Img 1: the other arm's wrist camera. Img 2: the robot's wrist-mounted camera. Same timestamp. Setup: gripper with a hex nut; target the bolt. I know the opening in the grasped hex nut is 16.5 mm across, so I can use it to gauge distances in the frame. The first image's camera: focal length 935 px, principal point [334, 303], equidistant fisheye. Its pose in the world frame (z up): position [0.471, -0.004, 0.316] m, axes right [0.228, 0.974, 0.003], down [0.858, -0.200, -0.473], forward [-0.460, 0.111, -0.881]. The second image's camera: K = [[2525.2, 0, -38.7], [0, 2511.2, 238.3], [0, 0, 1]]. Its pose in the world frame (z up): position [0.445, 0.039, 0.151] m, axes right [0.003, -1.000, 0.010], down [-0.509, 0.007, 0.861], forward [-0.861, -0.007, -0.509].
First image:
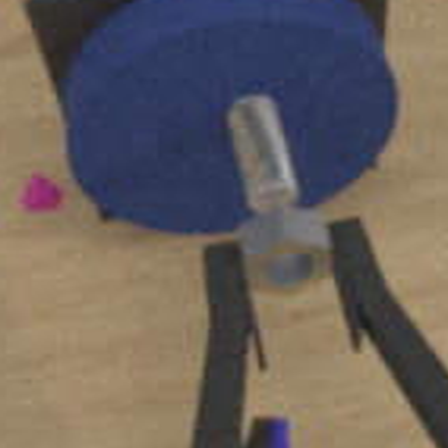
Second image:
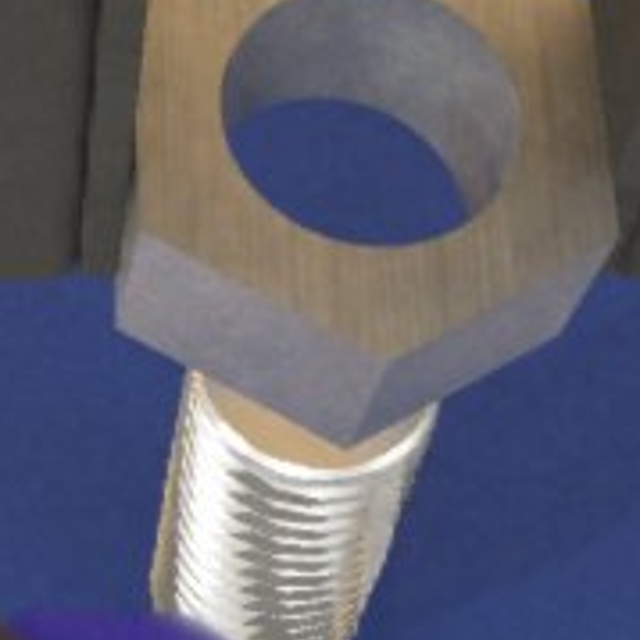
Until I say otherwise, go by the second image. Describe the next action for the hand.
Tilt the hex nut's tail end 3.1° left and 4.6° farther from the camera, pivoting on its leading end. Move the hex nut 1.5 mm right and 4.1 mm closer to the camera. Then guide it straight on.
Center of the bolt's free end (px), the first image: [273, 199]
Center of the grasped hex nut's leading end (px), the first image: [281, 234]
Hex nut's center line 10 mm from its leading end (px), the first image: [286, 259]
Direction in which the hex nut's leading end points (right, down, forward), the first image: [-0.20, -0.82, 0.54]
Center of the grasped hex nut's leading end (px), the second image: [329, 219]
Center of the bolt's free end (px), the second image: [317, 364]
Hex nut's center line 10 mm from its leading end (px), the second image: [359, 141]
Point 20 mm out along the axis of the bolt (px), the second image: [362, 195]
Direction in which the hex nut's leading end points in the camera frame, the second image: [-0.03, 0.43, 0.90]
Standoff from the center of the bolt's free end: 10.2 mm
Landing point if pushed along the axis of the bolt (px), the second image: [308, 302]
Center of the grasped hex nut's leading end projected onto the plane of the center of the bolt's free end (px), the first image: [274, 207]
